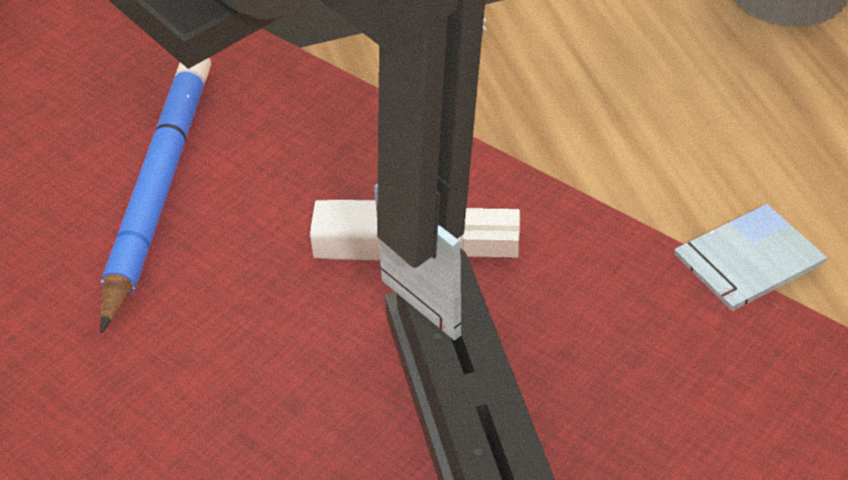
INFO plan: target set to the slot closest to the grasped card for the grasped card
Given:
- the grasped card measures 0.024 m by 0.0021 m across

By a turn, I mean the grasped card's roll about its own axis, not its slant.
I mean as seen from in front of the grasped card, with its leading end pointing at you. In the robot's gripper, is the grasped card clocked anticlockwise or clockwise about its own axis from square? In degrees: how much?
0 degrees
